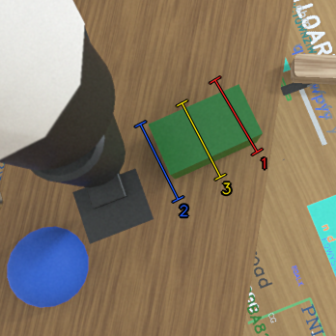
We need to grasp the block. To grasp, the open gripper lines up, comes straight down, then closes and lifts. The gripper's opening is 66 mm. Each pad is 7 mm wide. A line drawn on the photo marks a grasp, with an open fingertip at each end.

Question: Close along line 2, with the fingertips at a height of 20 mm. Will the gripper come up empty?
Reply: No.
